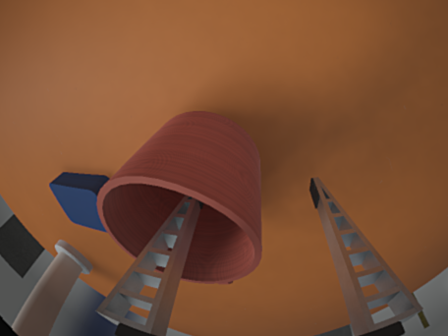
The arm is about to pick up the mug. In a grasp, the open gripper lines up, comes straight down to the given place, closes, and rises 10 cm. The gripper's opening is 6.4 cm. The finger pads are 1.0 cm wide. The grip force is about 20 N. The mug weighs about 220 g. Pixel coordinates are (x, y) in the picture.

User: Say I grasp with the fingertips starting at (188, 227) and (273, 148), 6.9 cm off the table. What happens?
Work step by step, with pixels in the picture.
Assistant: Way in: clear.
The fingers overlap it by 1.1 cm from their tips.
Width at the pads: 0.4 cm
Once gripped, the pads press on it head-on.
Weight: about 220 g
Center of mass: (197, 195), 4.5 cm horizontally from the middle of where it's gripped
The pads can hold that.
Answer: It's held firmly, and lifts cleanly.
